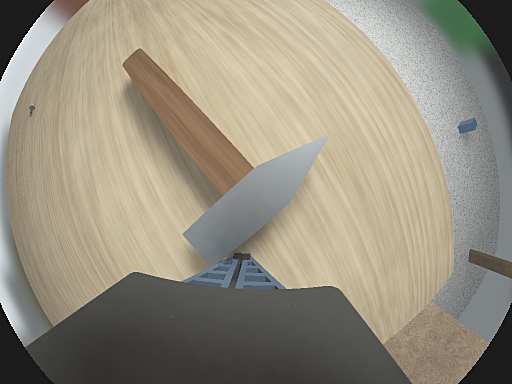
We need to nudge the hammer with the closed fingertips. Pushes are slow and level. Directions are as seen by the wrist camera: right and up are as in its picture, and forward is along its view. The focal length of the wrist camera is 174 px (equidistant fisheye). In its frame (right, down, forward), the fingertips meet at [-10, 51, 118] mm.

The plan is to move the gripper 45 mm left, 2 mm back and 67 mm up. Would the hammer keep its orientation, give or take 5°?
No
